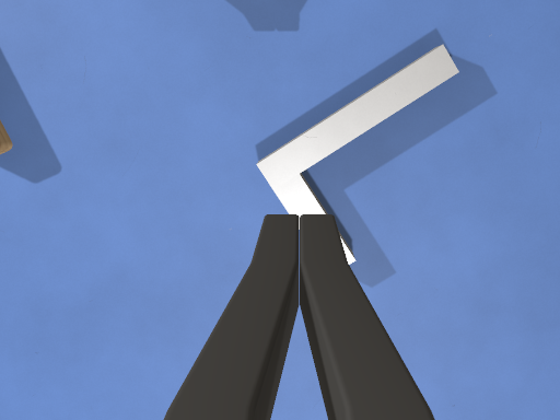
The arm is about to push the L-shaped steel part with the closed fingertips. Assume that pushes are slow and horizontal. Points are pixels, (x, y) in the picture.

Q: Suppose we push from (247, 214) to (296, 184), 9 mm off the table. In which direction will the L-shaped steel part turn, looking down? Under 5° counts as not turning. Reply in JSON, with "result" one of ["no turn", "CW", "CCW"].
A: {"result": "no turn"}

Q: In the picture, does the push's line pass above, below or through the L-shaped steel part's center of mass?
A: Through it

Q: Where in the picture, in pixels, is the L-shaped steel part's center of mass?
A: (341, 153)

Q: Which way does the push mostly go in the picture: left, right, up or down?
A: right
